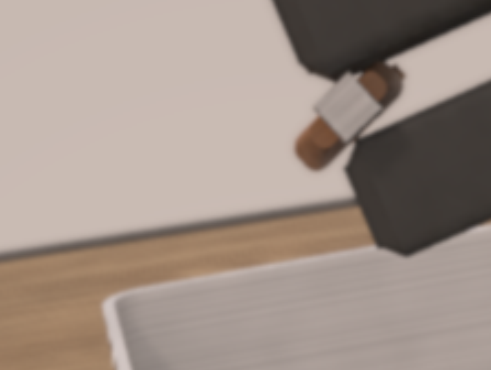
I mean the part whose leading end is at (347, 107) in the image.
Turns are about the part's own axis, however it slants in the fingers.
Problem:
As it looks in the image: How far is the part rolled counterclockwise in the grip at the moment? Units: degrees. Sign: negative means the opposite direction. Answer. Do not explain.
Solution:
20

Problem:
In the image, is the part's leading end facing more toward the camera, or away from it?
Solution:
toward
